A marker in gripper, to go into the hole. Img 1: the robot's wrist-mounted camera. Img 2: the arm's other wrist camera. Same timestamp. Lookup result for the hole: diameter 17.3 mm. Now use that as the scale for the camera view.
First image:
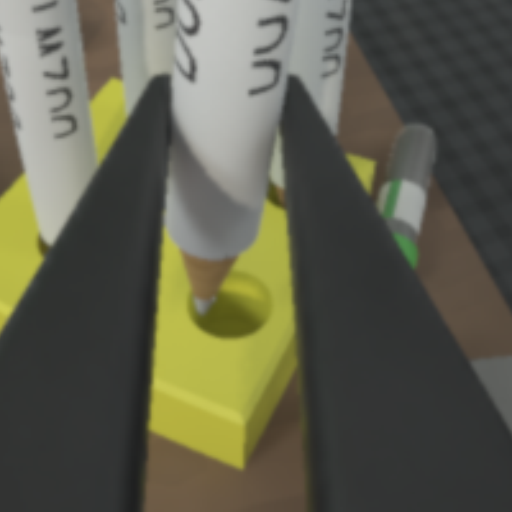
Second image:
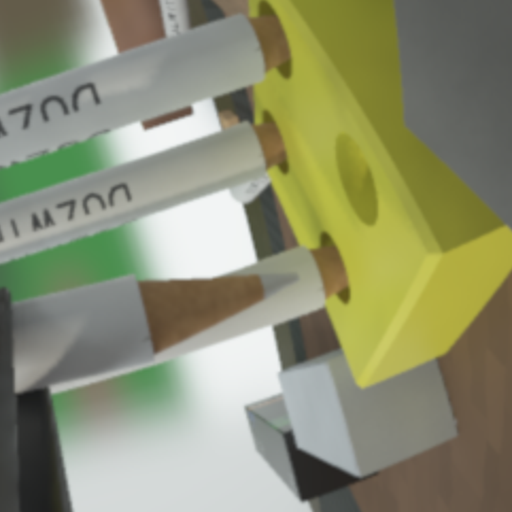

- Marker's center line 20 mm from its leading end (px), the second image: x=179, y=309
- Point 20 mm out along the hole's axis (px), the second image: x=253, y=217
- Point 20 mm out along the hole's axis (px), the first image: x=230, y=245
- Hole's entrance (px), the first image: x=229, y=303
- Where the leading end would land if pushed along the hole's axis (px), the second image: x=389, y=240
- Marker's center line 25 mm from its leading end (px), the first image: x=212, y=225

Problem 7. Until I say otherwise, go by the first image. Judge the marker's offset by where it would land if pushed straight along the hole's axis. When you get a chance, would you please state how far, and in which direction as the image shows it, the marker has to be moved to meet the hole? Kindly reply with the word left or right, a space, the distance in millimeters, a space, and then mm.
right 5.2 mm

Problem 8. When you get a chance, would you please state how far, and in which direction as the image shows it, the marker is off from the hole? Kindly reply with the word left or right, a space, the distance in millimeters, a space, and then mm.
left 5.2 mm
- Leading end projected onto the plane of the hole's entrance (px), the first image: x=204, y=355
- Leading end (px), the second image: x=297, y=276
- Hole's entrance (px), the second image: x=355, y=179

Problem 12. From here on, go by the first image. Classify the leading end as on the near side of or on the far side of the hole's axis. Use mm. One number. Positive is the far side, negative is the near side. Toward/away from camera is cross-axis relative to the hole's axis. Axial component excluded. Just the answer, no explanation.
-12.4

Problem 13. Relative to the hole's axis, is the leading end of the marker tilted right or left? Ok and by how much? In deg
5 degrees left

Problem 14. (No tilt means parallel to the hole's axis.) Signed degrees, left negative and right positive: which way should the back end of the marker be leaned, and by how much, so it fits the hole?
-5°
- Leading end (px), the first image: x=202, y=310

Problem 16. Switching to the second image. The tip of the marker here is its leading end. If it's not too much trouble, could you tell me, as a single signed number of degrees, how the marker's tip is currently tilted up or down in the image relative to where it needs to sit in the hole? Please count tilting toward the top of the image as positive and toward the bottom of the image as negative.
-4°
